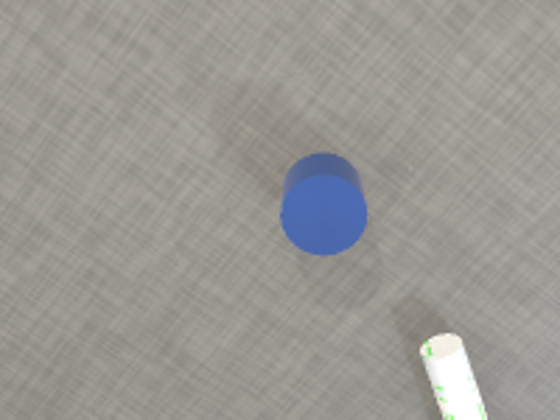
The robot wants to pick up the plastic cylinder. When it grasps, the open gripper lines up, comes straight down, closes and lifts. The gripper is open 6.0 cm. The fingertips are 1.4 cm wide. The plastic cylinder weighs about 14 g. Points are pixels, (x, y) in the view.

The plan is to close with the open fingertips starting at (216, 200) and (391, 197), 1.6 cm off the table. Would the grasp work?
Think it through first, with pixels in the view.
Way in: clear.
The fingers overlap it by 0.8 cm from their tips.
Width at the pads: 2.8 cm
Once gripped, the pads press on it head-on.
Weight: about 14 g
Center of mass: (323, 202), 0.3 cm horizontally from the middle of where it's gripped
The pads can hold that.
Answer: Yes
